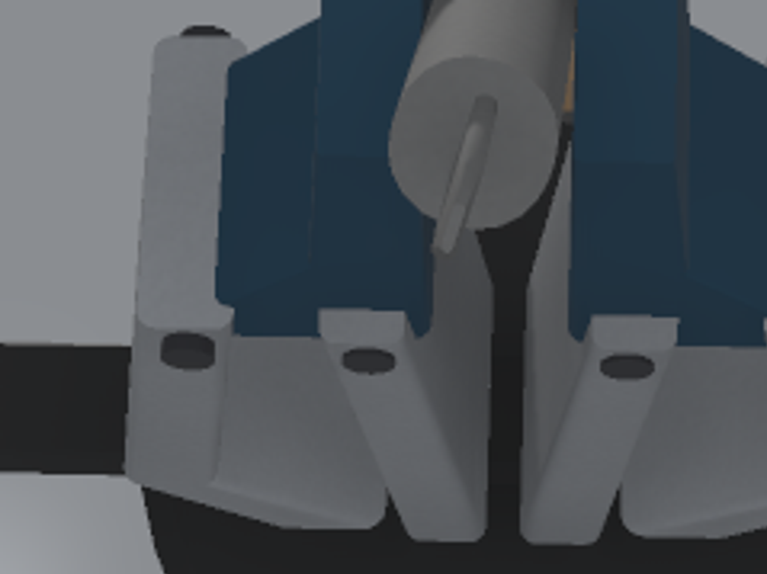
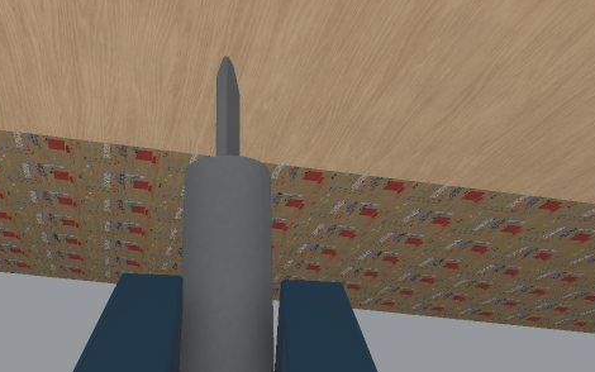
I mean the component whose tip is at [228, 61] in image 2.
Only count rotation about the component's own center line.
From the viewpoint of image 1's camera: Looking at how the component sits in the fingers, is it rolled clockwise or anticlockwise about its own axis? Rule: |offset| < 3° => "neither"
clockwise
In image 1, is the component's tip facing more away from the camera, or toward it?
toward
